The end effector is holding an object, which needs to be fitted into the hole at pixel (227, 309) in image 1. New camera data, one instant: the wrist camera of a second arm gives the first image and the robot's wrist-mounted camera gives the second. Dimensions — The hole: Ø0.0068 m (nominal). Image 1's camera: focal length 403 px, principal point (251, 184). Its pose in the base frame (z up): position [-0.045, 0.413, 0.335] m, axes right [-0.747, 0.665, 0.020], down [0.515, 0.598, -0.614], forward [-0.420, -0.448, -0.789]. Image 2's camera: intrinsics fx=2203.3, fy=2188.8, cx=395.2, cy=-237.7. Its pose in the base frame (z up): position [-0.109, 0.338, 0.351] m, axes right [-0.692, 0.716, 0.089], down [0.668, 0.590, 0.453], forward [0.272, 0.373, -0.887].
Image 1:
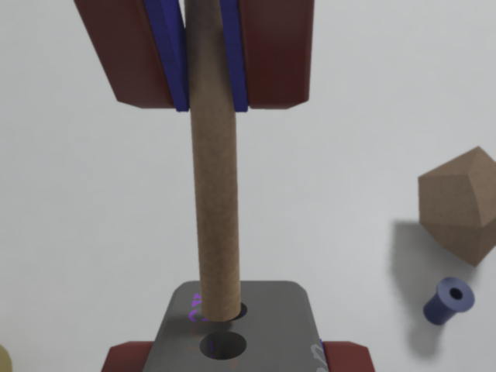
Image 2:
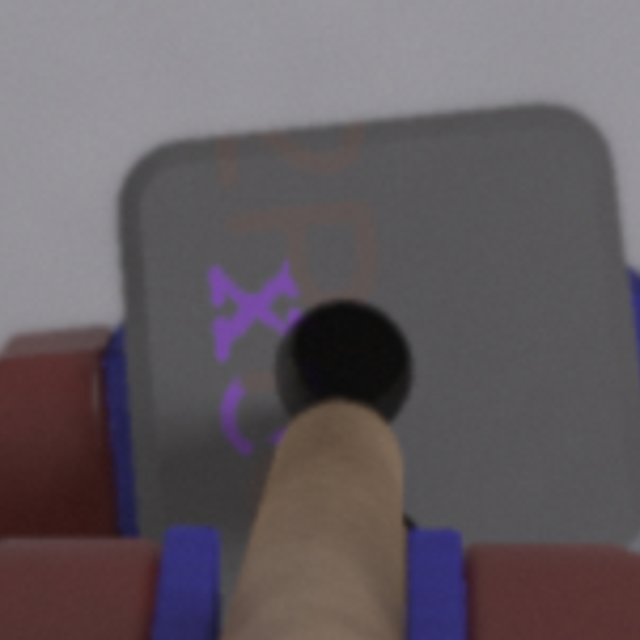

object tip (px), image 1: (221, 309)
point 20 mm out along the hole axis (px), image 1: (225, 192)
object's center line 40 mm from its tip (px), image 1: (209, 31)
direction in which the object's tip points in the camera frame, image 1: [0.01, 0.96, 0.30]
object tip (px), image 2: (338, 468)
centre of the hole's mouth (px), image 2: (343, 370)
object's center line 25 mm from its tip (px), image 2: (320, 598)
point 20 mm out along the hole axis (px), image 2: (335, 403)
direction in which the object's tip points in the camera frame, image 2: [0.00, 0.13, 0.99]
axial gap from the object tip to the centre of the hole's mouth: 3 mm
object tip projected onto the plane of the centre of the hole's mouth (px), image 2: (339, 462)
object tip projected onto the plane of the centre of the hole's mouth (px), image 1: (221, 324)
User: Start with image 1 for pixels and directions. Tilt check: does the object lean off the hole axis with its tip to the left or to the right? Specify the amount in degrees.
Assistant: right, 1.0 deg
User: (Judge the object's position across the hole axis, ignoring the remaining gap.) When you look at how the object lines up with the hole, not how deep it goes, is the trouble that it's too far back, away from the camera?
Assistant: No
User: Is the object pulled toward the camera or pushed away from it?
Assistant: pulled
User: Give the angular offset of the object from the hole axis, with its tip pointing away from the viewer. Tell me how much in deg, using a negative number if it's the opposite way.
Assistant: 4.1
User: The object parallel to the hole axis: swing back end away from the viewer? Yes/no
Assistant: yes
